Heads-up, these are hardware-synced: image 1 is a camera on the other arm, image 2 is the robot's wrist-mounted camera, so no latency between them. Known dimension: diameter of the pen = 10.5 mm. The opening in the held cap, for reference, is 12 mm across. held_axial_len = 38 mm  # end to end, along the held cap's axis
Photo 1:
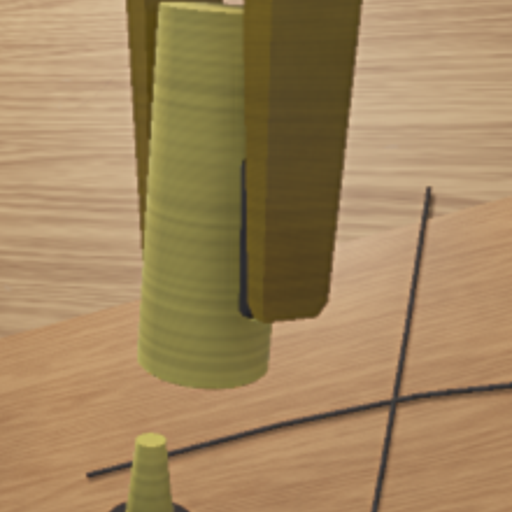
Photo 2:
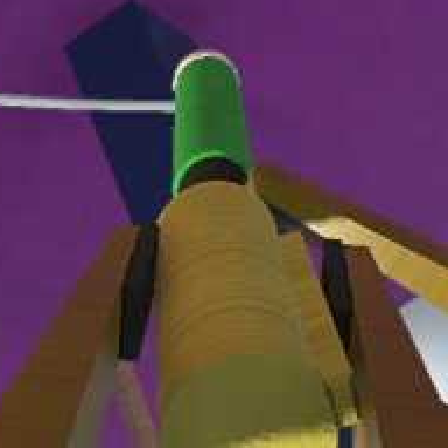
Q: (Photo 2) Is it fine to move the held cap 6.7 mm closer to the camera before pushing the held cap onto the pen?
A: No. That move goes the wrong way. Tilt the held cap's back end 2 degrees left, pivoting on its leading end. Move the held cap 6.7 mm farther from the camera. Then slide it straight on.
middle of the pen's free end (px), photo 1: [151, 439]
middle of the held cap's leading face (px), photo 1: [202, 363]
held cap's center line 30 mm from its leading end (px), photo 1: [223, 86]
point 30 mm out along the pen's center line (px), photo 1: [155, 158]
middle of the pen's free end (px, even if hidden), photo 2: [220, 268]
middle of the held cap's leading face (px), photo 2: [215, 241]
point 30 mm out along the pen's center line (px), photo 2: [231, 419]
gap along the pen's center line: 7.0 mm
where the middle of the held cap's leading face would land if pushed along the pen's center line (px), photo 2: [213, 215]
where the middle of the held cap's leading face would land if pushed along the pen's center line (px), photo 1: [200, 424]
